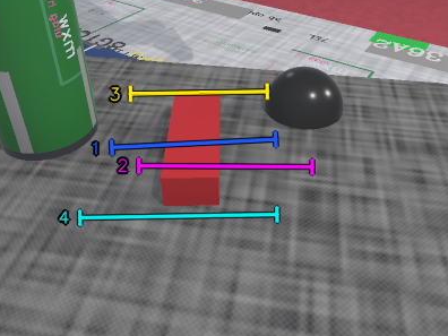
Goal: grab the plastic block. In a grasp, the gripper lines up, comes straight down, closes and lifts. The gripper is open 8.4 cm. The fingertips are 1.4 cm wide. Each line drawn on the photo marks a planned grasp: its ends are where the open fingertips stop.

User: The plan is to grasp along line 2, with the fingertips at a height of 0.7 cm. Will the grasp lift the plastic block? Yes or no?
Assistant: Yes
